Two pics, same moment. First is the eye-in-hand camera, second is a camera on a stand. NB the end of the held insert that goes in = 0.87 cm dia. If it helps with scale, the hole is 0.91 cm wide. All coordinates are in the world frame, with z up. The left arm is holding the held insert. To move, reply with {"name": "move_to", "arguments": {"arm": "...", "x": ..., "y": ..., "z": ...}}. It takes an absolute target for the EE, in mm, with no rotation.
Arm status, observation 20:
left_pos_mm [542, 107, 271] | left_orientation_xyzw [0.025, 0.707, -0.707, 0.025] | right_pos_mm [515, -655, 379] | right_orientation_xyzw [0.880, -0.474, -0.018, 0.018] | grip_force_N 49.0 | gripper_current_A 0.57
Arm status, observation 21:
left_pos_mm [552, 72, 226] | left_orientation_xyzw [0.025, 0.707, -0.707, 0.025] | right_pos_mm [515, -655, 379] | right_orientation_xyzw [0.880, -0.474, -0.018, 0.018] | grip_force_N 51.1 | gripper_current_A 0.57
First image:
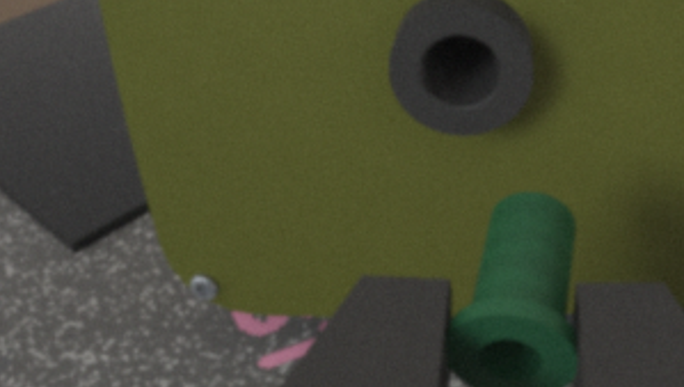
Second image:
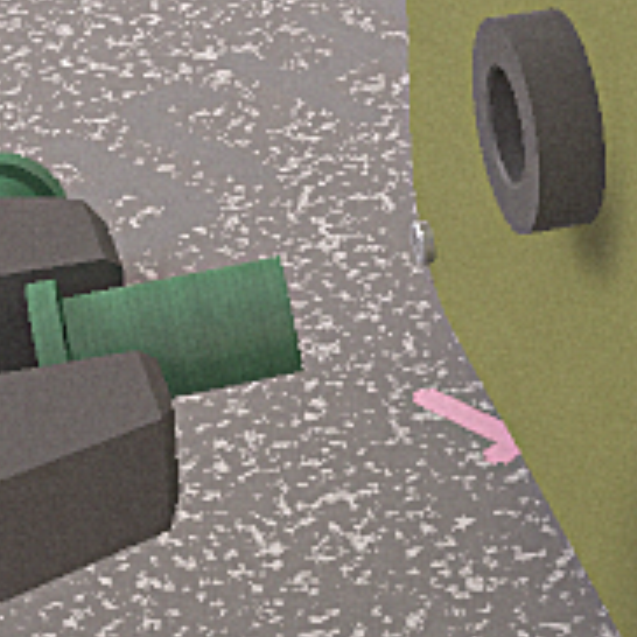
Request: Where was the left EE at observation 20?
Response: [542, 107, 271]
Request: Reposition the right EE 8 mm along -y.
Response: {"name": "move_to", "arguments": {"arm": "right", "x": 515, "y": -663, "z": 379}}
